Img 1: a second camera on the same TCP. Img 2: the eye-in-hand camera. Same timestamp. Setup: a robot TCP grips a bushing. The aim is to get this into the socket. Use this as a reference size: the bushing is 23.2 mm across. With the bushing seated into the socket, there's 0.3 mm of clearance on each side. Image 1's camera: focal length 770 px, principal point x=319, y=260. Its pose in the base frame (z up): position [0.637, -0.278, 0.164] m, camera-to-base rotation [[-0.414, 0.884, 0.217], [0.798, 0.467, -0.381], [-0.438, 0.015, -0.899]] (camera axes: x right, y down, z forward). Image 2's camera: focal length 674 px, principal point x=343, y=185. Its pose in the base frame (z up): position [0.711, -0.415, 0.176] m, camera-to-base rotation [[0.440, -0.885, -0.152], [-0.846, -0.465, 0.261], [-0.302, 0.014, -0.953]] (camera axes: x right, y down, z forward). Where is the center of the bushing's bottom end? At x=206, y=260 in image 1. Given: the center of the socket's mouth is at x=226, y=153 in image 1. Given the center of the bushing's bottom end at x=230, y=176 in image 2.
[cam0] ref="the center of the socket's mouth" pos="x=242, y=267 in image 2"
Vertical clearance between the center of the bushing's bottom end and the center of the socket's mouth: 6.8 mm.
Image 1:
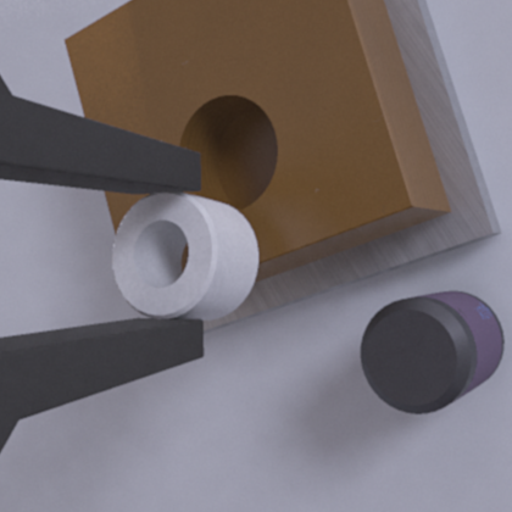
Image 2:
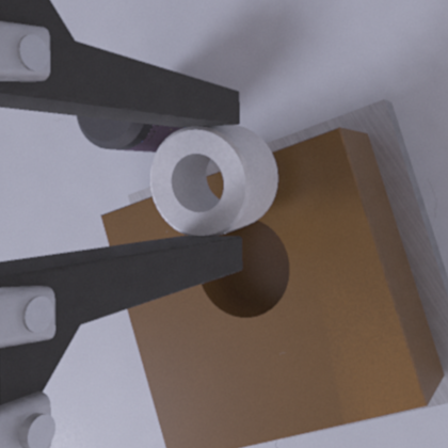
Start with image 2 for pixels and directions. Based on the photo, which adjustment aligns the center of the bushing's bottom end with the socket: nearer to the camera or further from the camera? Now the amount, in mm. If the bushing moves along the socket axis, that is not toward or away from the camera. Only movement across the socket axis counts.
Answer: 3.5 mm further
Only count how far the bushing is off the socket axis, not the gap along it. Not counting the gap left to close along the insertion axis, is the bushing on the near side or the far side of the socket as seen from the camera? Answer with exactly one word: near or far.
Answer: near
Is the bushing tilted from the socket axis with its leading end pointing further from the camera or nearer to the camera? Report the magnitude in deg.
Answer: 1° nearer
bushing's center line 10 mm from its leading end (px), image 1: x=176, y=256
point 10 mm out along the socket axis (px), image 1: x=197, y=148
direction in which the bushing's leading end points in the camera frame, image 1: [0.43, 0.08, 0.90]
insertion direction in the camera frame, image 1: [0.44, -0.02, 0.90]
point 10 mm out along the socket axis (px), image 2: x=222, y=273
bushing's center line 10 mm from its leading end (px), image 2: x=208, y=180
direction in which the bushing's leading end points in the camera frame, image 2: [0.30, -0.11, 0.95]
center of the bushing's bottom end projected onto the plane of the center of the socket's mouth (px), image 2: x=243, y=176
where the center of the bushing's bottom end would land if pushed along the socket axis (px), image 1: x=225, y=260
